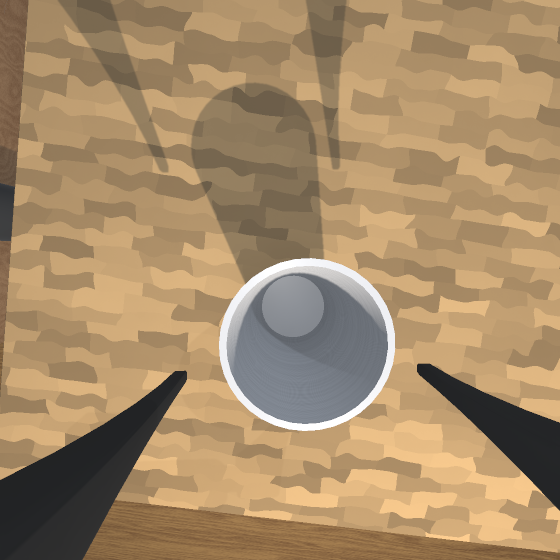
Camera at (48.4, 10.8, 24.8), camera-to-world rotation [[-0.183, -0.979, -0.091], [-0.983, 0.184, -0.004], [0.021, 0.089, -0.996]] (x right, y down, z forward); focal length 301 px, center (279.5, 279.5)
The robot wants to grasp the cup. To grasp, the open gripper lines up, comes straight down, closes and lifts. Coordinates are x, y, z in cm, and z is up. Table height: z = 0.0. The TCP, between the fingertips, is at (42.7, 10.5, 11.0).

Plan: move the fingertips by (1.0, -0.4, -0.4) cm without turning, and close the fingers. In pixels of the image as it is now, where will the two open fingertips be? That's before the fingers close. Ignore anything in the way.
(193, 349) and (419, 343)

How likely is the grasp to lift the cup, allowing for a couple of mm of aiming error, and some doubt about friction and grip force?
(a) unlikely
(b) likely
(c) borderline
b

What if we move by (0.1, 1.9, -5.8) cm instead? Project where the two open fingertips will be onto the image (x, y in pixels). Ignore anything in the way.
(183, 344) and (347, 339)

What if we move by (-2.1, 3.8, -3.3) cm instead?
(146, 398) and (332, 392)

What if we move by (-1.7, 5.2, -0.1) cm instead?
(88, 428) and (316, 421)

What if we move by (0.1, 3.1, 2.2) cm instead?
(92, 409) and (367, 400)

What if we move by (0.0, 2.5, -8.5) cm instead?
(187, 335) and (332, 331)

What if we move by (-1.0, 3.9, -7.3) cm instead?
(165, 358) and (317, 353)

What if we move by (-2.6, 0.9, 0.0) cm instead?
(178, 430) and (405, 422)

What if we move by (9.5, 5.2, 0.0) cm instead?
(25, 190) and (273, 185)
